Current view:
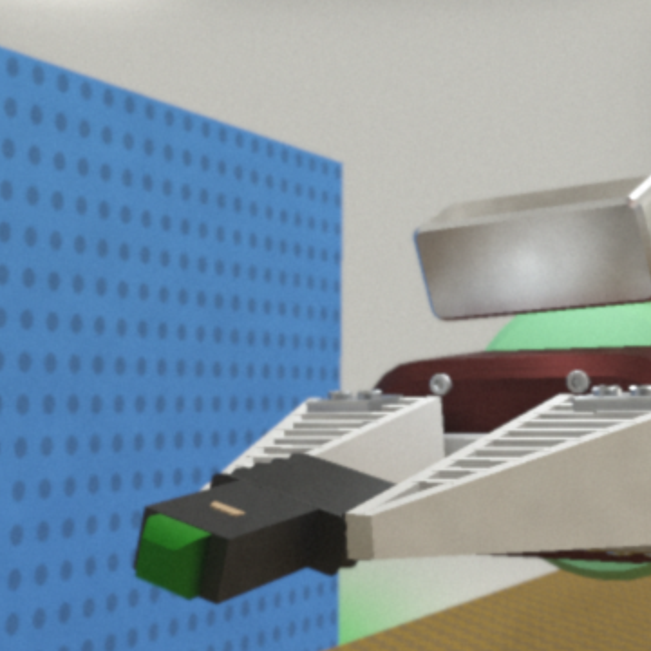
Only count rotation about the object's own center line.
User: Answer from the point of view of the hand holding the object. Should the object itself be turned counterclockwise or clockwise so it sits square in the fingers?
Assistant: clockwise
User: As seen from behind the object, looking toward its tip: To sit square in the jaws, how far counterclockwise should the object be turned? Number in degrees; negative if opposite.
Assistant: -17
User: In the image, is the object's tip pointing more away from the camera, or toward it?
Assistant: toward
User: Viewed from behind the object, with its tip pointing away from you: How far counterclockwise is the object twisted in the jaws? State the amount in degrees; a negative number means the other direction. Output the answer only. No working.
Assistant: 17
